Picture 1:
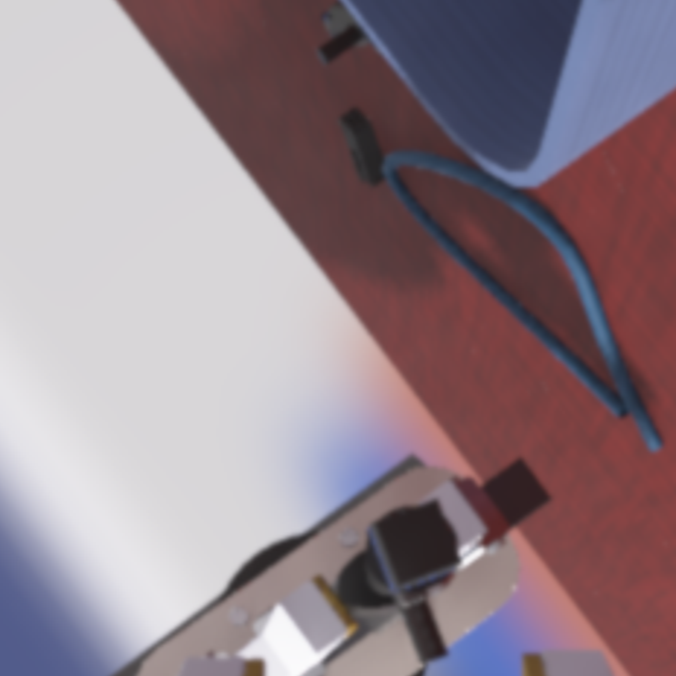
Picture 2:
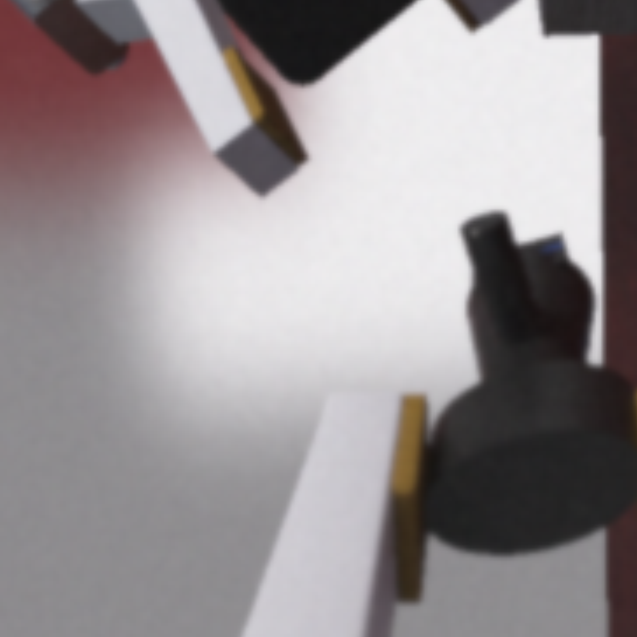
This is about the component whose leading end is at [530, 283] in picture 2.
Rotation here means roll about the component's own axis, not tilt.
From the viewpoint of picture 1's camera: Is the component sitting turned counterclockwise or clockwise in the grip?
clockwise

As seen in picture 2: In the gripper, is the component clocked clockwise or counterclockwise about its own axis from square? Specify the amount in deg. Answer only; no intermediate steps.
counterclockwise, 15.2°
